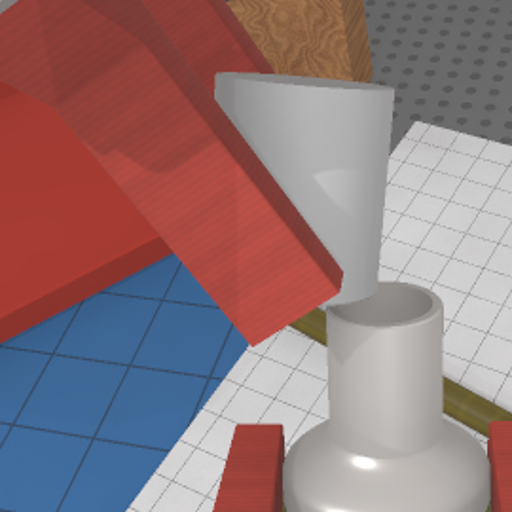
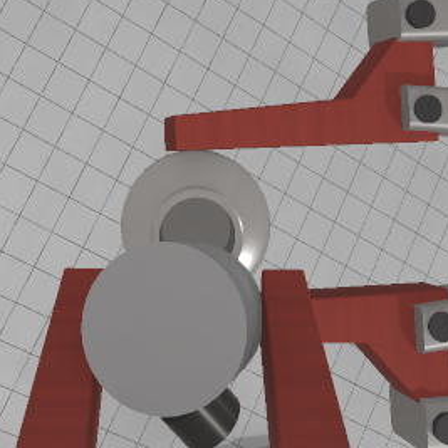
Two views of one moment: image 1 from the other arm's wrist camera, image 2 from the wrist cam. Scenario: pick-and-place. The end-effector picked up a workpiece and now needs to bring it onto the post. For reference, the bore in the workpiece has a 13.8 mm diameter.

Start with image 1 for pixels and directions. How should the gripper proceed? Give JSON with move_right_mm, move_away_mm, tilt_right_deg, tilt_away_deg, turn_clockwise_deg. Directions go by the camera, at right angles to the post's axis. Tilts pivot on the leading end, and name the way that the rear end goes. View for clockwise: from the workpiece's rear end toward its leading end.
{"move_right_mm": 9.9, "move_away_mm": -1.3, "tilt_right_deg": -6, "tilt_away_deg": -9, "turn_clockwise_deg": 0}
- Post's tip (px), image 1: (384, 302)
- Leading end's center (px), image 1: (290, 284)
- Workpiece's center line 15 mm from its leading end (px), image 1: (301, 144)
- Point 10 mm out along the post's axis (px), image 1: (383, 213)
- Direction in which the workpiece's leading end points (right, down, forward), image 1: [-0.09, 0.99, 0.14]
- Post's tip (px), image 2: (197, 235)
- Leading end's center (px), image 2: (194, 314)
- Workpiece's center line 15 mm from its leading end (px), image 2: (173, 323)
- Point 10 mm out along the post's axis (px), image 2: (198, 242)
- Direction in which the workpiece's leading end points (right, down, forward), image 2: [0.18, 0.20, 0.96]
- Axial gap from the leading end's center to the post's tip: 1.9 mm
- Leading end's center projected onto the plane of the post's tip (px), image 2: (194, 312)
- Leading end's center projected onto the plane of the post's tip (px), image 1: (290, 300)
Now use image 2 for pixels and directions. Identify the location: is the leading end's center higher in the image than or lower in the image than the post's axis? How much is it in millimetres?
10.0 mm lower
